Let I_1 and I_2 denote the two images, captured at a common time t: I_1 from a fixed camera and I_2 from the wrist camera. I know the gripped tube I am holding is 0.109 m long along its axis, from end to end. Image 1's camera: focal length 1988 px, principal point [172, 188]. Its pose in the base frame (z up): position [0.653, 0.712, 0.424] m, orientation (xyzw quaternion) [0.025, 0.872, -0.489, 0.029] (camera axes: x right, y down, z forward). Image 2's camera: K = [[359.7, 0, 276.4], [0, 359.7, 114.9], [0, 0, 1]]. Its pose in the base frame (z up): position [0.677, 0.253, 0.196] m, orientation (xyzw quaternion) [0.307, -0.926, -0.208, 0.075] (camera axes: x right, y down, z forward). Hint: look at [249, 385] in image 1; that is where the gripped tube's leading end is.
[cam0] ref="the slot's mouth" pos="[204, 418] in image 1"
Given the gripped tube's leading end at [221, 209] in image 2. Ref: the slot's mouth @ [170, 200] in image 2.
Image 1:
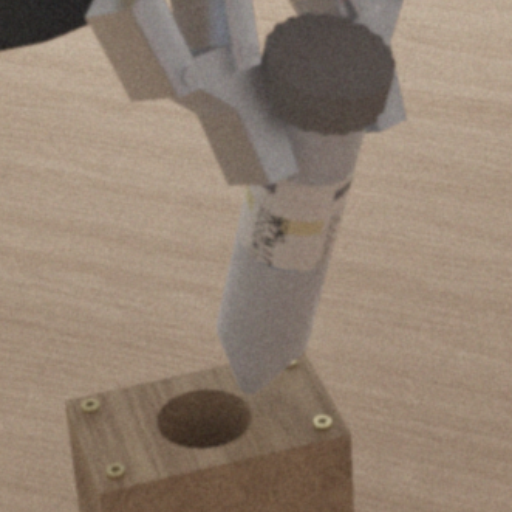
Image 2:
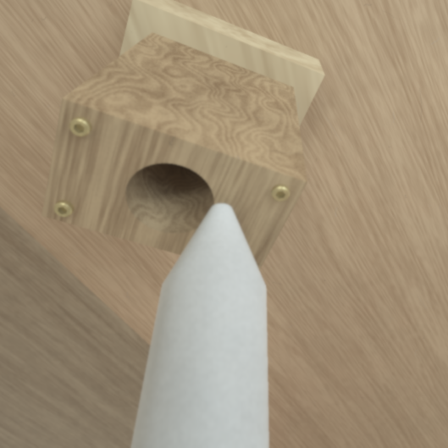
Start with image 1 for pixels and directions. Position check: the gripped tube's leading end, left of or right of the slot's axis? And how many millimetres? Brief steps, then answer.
Tip at [249, 385], slot at [204, 418]
Gap along the axis ≈ 3.2 mm
Pushed straight in, it lands at [250, 395]
Its miss has a component of 47.6 px right
Scale that way ≈ 4.0 px/mm
Offset = 47.6 / 4.0 = 11.9 mm
Answer: 11.9 mm right

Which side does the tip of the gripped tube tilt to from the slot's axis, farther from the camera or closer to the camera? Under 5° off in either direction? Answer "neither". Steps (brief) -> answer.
If it were straight, the gripped tube would be seen about 53° from end-on
It's seen about 41° from end-on
Its rear end leans 53 - 41 = 12° closer to the camera, so its tip points farther from the camera
Answer: Farther

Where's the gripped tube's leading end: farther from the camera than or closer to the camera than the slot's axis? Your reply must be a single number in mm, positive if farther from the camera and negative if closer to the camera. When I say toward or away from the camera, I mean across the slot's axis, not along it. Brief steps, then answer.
Image 1: tip at [249, 385], slot at [204, 418]
Image 2: tip at [221, 209], slot at [170, 200]
Let g be the gap along the axis, d the offset away from image 1's camera, and s the offset to the right in image 1
s ≈ 11.9 mm
In image 1 it looks 7.3 mm out along the axis: 0.79 g + 0.62 d - 0.01 s = 7.3
In image 2 it looks -1.8 mm out along the axis: 0.66 g - 0.73 d + 0.16 s = -1.8
Solving: g = 3.2 mm, d = 7.9 mm
Answer: 7.9

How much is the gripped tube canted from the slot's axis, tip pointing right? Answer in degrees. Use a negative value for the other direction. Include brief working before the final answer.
Tip at [249, 385]
50 mm back along its center line: [283, 246]
If it were straight, that would be at [237, 216]
The difference has a component of 42.1 px right
At about 4.24 px/mm, that's 42.1 / 4.24 = 9.9 mm
Its rear end leans asin(9.9 / 50) = 11° that way, so its tip points left
Answer: -11
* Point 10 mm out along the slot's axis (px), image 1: [201, 386]
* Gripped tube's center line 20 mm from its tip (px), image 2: [214, 287]
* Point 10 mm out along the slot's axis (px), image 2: [159, 226]
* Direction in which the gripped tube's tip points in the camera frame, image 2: [-0.04, -0.68, 0.73]
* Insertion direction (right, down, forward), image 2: [-0.01, -0.43, 0.90]
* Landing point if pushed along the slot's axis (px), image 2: [223, 201]

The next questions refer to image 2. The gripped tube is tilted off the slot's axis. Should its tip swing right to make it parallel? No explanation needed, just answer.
Yes
